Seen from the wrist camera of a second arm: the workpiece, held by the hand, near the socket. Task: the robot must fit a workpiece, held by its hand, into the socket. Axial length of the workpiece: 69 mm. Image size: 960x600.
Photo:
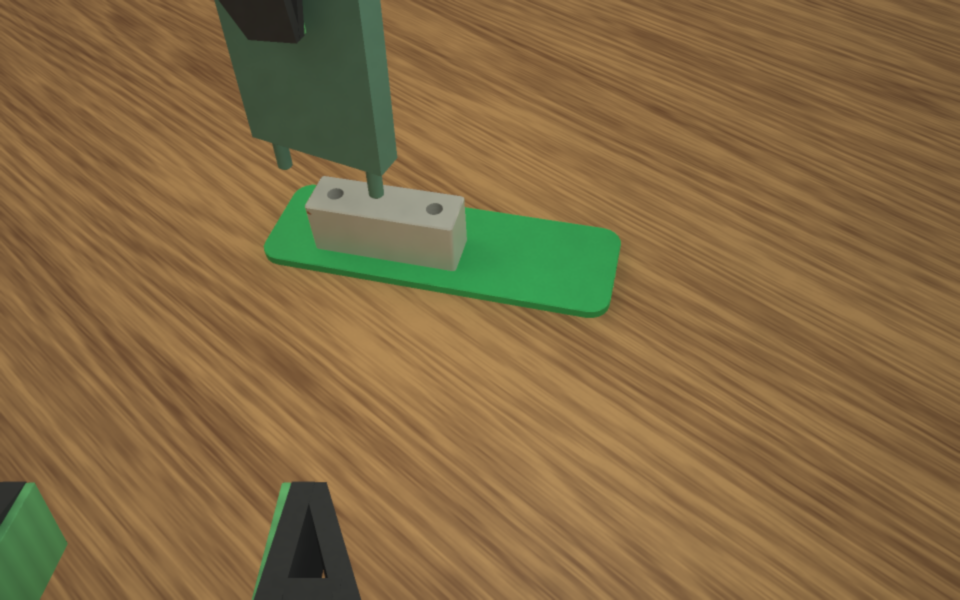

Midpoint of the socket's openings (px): [384, 201]
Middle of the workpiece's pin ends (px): [330, 180]
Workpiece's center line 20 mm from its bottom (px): [318, 118]
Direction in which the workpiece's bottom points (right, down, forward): [0.01, 0.66, 0.75]
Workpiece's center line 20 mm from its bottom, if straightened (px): [315, 119]
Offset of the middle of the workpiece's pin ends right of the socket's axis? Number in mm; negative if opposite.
-13
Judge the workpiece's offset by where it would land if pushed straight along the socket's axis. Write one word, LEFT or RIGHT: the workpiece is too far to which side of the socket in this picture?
LEFT
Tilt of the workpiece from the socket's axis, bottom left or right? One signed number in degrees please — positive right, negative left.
-2
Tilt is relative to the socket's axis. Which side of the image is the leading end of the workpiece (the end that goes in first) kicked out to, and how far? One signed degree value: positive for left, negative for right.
2°
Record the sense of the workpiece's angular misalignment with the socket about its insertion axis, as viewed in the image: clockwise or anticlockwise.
clockwise
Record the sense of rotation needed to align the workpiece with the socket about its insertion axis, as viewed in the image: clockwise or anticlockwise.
anticlockwise
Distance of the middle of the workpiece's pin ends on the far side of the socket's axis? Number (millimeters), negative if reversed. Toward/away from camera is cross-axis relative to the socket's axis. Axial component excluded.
4
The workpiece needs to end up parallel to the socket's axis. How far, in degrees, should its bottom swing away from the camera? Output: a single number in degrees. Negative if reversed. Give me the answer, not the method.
1
